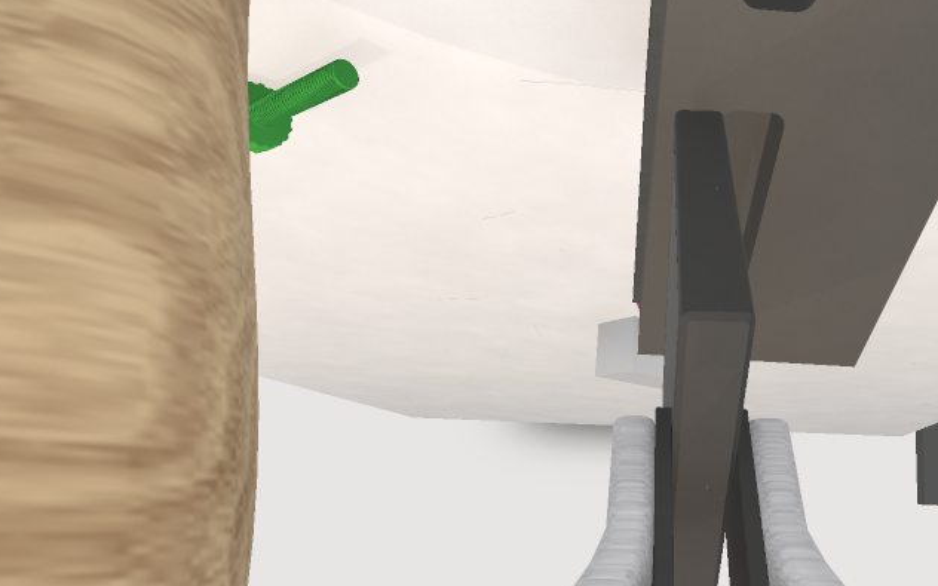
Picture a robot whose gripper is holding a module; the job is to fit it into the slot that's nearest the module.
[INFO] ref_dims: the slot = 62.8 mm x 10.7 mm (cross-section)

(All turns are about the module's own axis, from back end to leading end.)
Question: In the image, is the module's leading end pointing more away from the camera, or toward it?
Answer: Away
